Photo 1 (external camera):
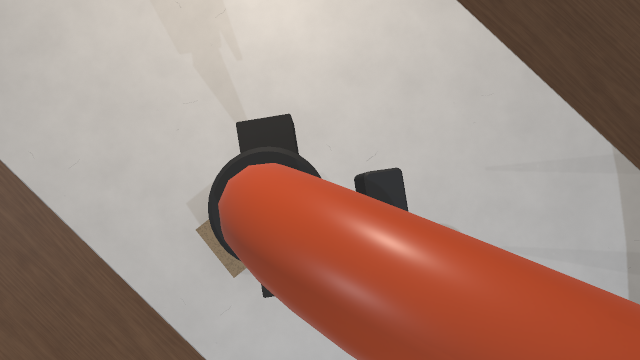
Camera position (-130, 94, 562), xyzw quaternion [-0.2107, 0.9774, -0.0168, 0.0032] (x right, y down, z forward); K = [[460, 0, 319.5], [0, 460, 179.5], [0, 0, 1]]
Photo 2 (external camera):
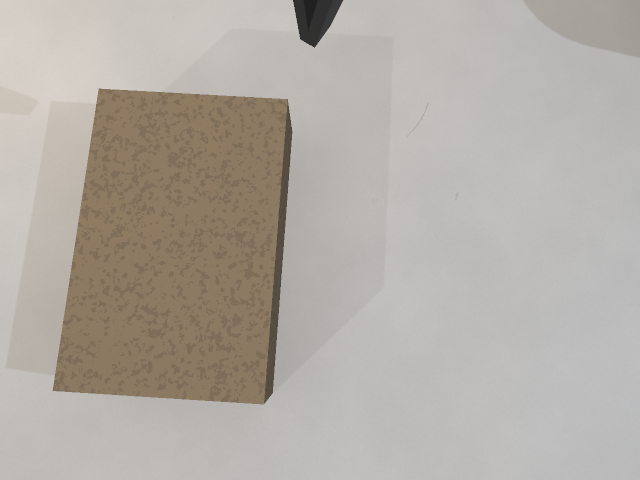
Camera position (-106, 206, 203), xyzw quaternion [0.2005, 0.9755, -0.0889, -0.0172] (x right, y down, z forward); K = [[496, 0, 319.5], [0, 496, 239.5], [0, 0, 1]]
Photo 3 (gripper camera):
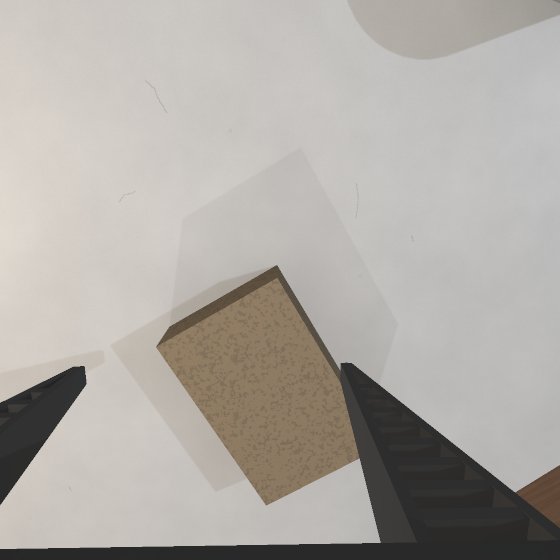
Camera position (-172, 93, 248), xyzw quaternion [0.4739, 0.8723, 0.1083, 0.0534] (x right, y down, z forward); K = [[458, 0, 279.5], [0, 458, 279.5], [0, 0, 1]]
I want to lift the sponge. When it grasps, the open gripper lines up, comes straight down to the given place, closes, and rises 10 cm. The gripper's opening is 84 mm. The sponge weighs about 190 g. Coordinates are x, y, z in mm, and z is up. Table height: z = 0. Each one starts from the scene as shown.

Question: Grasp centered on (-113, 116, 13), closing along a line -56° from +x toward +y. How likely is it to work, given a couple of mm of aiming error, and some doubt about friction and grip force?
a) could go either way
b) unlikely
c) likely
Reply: b

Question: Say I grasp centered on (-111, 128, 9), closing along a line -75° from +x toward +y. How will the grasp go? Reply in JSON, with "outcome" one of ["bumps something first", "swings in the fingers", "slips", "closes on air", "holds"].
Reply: {"outcome": "slips"}

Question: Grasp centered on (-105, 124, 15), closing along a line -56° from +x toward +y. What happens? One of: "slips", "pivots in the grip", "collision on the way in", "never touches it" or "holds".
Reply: slips

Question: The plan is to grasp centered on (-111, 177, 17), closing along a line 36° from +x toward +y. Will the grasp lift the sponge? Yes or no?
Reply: No

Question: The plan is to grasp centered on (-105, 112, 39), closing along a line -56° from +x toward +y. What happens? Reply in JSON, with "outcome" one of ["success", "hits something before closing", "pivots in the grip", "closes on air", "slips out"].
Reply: {"outcome": "closes on air"}

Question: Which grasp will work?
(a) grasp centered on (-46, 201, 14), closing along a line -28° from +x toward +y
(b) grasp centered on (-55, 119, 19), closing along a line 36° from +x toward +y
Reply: (a)

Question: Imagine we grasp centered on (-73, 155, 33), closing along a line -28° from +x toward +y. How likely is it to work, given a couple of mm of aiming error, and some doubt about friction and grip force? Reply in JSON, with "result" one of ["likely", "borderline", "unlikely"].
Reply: {"result": "unlikely"}
